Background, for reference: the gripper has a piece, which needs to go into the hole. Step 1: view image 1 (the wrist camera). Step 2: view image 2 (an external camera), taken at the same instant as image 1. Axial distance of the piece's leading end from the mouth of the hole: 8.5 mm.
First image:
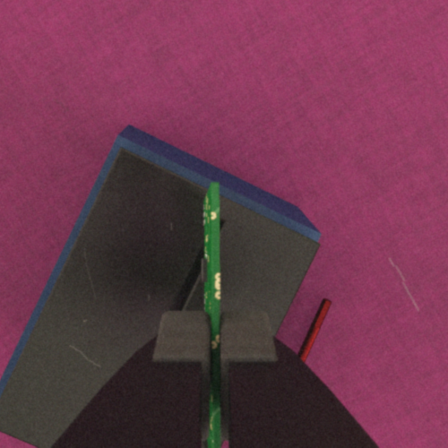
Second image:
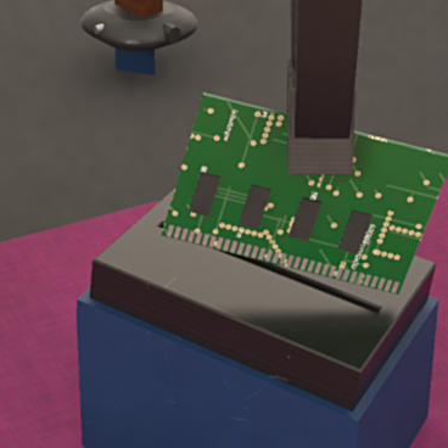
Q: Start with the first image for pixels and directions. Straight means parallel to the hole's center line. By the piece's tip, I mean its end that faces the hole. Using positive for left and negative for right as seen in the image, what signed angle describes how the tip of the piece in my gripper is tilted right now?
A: -3°
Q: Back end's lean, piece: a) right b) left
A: b
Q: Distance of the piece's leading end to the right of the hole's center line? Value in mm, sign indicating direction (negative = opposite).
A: 11.0
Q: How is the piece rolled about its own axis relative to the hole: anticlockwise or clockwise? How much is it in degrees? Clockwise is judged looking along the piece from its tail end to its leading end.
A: Anticlockwise, 26°
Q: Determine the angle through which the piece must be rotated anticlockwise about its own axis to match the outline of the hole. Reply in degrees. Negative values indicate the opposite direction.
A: -26
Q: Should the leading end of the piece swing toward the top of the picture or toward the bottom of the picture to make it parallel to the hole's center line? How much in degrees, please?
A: Up, 9°
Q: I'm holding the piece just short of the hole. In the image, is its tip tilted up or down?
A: Down
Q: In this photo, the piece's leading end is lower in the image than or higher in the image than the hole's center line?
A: Higher
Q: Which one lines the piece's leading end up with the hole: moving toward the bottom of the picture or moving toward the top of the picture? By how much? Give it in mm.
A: Down, 2.8 mm
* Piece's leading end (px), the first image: x=207, y=332
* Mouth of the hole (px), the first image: x=164, y=336
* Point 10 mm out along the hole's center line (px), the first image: x=165, y=346
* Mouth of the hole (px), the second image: x=265, y=264
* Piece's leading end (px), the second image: x=280, y=264
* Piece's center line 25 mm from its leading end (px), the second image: x=306, y=187
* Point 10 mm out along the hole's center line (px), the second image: x=269, y=236
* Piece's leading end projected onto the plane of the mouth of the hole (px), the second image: x=276, y=288
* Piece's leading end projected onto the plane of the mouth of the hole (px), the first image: x=205, y=324
